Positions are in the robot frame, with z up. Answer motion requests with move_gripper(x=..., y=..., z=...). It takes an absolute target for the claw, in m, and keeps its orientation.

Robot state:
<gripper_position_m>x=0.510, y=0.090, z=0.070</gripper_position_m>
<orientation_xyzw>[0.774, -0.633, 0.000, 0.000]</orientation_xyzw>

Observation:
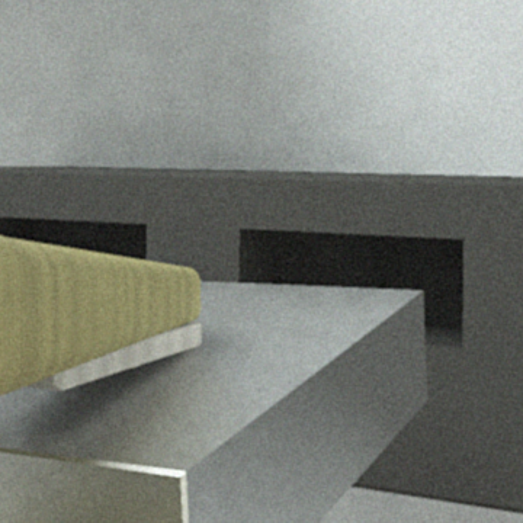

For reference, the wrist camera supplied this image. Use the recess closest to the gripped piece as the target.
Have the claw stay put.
move_gripper(x=0.510, y=0.090, z=0.070)
